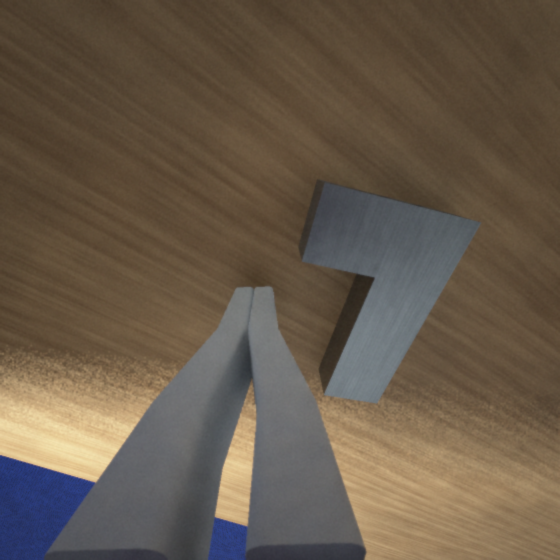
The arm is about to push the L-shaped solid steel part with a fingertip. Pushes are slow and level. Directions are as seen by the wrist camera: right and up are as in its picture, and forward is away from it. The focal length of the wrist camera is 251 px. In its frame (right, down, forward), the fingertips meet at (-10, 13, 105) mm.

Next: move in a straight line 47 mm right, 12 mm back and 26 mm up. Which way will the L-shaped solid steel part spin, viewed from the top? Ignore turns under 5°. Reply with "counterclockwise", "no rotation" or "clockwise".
clockwise
